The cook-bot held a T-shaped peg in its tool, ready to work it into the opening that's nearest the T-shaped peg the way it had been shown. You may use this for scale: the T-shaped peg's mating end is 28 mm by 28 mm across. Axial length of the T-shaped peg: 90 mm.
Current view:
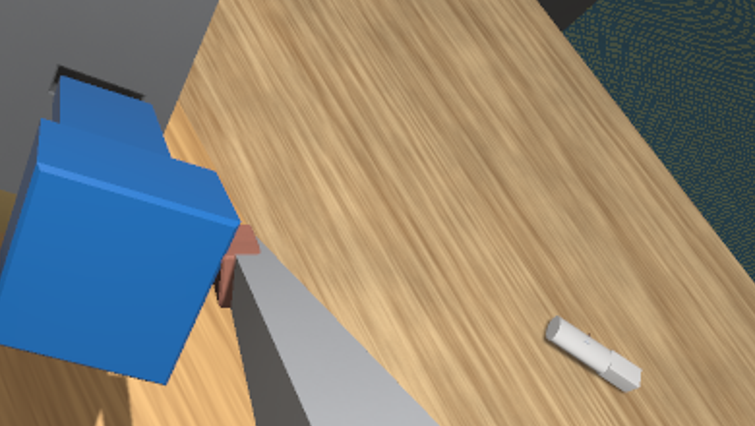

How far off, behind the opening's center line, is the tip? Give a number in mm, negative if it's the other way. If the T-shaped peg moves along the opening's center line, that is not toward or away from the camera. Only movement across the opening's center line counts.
-5.2
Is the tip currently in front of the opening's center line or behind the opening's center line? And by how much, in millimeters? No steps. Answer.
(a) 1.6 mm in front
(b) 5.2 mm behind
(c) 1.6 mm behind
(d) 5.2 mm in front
d
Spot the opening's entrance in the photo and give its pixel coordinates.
(86, 122)
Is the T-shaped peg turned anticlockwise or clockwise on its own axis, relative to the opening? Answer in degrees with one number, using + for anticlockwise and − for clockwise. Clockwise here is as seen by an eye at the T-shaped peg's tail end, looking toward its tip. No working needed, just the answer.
1
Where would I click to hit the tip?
(91, 133)
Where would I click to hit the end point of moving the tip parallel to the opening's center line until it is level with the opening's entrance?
(93, 107)
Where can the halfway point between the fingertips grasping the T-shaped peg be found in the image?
(105, 248)
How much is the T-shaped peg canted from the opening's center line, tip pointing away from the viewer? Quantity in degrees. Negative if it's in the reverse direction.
1
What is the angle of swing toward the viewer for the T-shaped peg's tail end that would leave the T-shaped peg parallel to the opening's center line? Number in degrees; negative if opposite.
-1
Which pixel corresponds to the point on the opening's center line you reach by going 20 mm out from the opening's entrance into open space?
(85, 143)
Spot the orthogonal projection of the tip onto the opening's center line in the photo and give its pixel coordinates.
(84, 149)
